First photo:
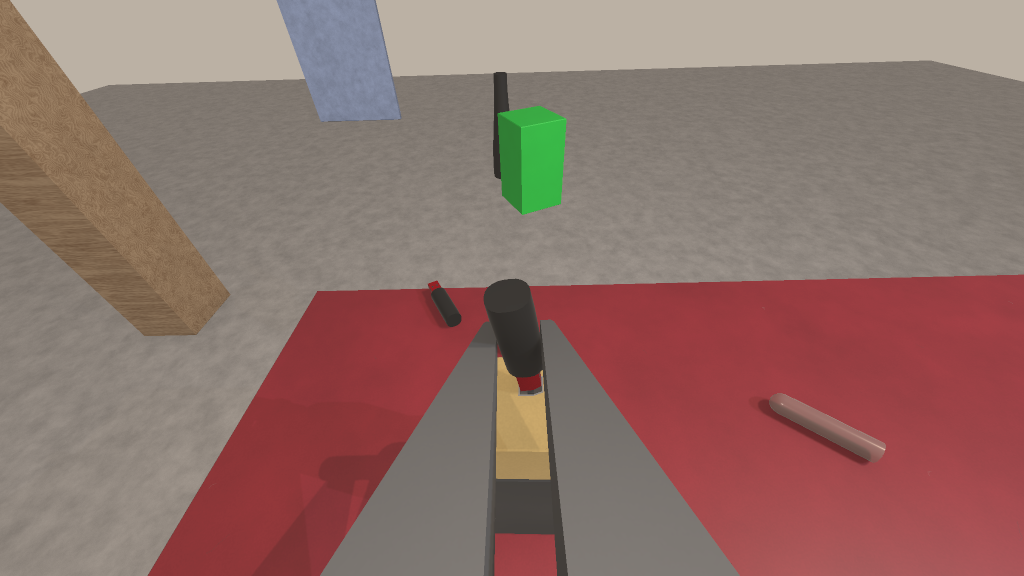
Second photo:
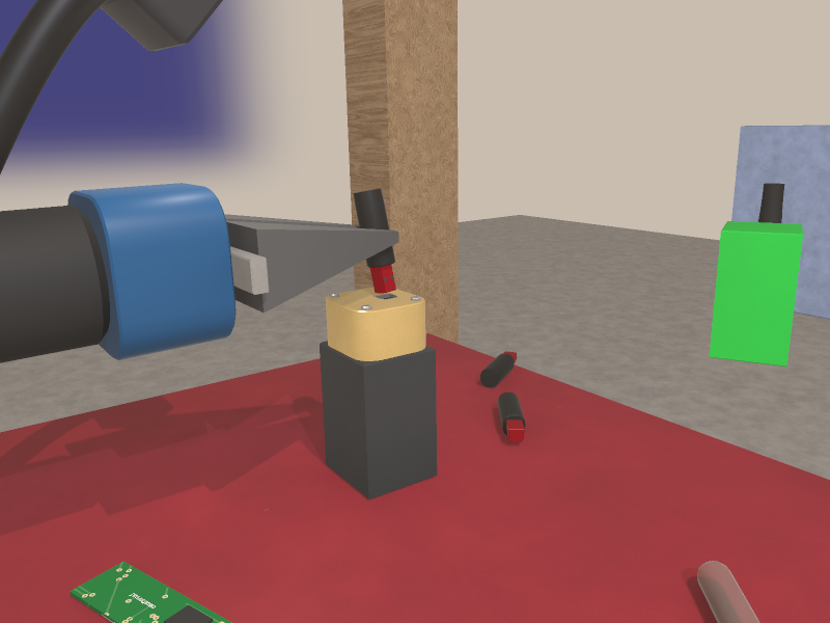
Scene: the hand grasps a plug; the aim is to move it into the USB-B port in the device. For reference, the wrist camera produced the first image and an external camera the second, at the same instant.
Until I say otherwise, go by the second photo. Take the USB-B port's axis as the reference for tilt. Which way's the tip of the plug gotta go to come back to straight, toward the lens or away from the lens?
Away
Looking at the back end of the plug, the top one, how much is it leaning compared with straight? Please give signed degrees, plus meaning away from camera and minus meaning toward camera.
+4°
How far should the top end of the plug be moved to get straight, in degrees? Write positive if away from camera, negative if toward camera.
-4°
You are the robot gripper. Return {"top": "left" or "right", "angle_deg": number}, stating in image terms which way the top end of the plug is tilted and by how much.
{"top": "left", "angle_deg": 9}
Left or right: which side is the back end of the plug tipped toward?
Left
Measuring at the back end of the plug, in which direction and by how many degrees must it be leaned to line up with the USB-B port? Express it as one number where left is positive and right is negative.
-9°
